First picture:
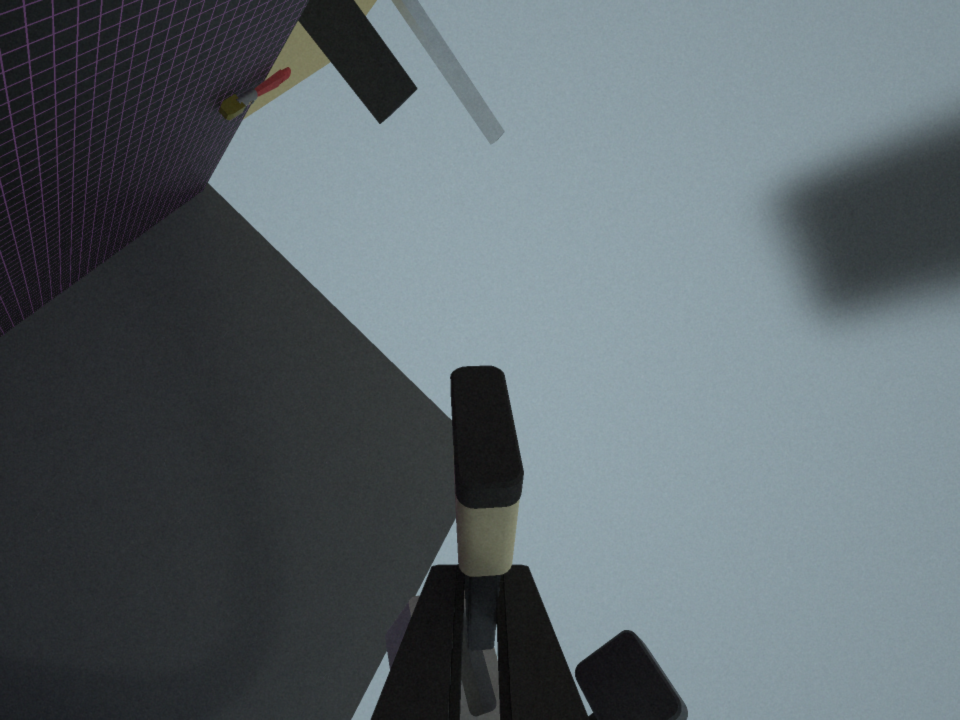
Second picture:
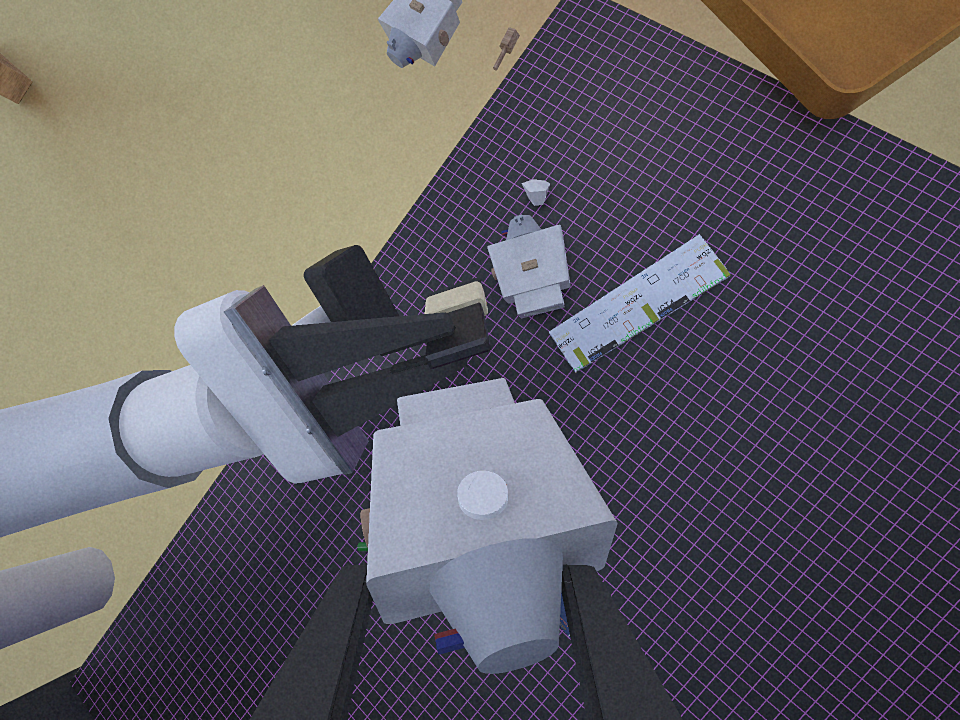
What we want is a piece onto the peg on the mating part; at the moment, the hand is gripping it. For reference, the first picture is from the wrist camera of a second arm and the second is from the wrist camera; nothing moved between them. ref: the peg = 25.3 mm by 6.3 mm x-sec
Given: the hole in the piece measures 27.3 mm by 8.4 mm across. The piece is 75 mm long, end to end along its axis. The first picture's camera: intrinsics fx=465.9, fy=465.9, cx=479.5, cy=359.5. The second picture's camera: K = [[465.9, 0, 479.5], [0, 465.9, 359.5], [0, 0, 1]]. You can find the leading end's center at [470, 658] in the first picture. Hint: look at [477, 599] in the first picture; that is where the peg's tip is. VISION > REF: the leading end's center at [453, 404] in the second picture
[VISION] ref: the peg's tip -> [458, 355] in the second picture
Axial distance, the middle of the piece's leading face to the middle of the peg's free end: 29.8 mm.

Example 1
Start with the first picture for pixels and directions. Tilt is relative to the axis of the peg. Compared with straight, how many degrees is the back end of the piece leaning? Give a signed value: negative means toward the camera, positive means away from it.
+4°

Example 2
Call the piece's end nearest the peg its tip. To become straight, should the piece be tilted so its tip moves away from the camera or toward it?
It should be tilted so its tip moves away from the camera.

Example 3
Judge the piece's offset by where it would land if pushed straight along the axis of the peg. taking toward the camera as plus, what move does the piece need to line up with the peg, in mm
-3 mm

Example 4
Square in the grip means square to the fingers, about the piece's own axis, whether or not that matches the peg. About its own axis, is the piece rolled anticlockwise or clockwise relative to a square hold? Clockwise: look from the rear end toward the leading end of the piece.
anticlockwise

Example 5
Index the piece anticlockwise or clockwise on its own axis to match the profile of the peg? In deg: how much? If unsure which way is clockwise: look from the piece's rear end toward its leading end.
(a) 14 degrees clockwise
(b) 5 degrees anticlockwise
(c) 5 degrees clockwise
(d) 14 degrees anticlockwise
d

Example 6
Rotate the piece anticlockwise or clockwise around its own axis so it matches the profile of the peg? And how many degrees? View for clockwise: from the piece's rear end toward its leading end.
anticlockwise, 14 degrees
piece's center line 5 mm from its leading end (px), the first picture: [466, 663]
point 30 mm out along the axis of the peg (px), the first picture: [475, 647]
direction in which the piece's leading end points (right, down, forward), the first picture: [0.27, -0.72, -0.64]
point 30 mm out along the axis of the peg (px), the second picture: [460, 398]
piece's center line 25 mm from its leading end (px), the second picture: [469, 465]
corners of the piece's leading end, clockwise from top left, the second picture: [396, 397], [505, 376], [505, 411], [404, 431]
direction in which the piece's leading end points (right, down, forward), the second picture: [-0.22, -0.63, 0.74]
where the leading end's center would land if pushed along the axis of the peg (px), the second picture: [452, 361]
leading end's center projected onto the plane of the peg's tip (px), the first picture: [471, 611]

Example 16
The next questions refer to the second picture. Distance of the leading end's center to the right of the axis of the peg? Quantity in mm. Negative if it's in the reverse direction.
-2

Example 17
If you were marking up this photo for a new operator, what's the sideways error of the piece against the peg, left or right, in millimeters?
Left, 2 mm
